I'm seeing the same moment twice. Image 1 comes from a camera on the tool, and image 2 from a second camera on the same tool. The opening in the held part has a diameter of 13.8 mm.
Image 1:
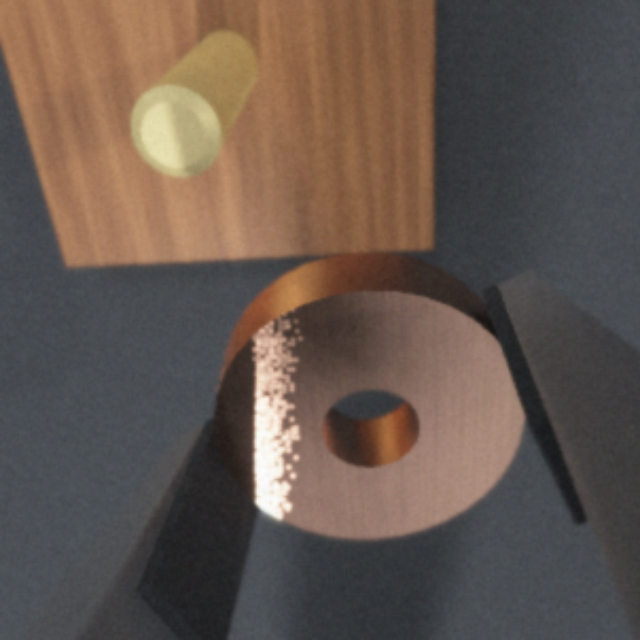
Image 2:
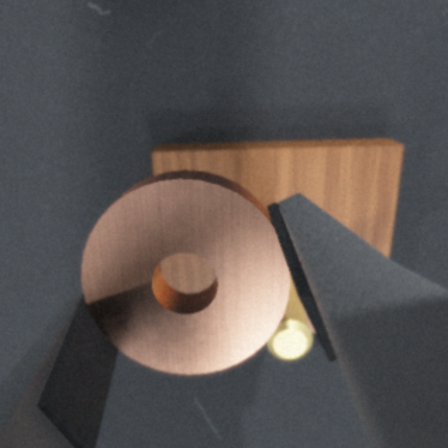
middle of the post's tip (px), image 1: (174, 135)
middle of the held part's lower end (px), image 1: (367, 383)
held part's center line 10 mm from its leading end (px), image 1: (370, 423)
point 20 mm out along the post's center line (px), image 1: (144, 175)
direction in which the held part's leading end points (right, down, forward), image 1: [-0.07, -0.59, 0.81]
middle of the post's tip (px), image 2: (290, 343)
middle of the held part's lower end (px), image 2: (189, 265)
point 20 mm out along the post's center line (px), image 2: (300, 384)
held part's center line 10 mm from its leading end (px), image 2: (185, 281)
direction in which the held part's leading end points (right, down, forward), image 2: [0.05, -0.37, 0.93]
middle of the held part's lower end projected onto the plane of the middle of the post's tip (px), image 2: (193, 237)
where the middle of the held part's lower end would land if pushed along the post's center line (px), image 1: (364, 324)
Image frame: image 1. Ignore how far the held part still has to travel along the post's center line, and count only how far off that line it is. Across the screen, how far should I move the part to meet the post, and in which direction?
35.4 mm to the left
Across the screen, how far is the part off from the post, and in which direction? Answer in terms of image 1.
35.4 mm to the right
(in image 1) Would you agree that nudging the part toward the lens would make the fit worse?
No
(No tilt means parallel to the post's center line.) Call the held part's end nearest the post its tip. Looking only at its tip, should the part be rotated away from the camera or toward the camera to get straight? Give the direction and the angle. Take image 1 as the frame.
Away from the camera, 2°
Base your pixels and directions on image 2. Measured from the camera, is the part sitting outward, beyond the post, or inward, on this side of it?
Inward
